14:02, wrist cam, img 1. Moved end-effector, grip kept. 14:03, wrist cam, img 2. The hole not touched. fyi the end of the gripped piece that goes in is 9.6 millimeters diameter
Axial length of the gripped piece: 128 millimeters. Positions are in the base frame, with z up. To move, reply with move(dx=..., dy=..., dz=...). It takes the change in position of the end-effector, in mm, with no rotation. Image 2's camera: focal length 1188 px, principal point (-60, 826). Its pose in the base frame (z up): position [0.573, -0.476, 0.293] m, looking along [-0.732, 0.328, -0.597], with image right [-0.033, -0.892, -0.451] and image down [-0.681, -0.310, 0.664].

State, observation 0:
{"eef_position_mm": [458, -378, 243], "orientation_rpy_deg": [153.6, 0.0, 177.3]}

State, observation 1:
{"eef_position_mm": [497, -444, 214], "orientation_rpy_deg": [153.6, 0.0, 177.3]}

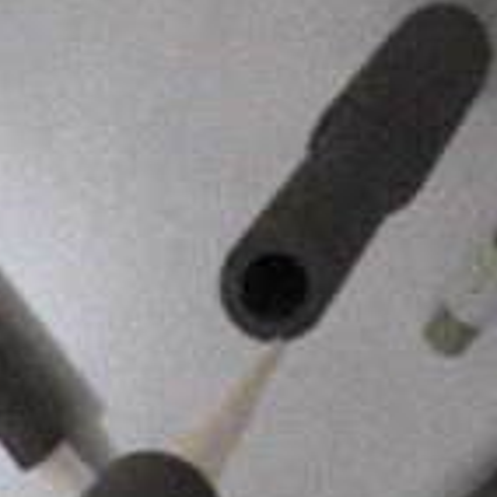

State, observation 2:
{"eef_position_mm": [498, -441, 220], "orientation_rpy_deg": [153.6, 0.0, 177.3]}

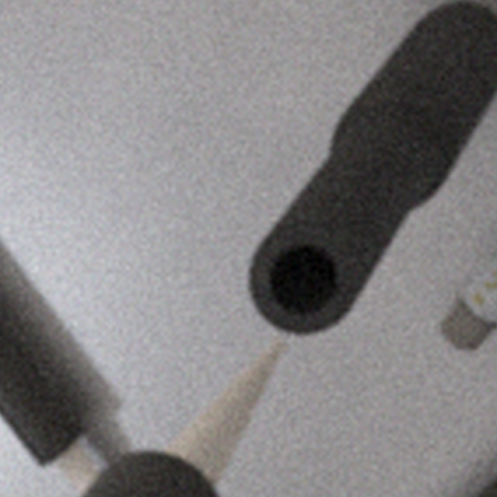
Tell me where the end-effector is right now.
[498, -441, 220]
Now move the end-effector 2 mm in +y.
move(dx=0, dy=2, dz=0)
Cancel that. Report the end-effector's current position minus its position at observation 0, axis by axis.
[40, -63, -23]
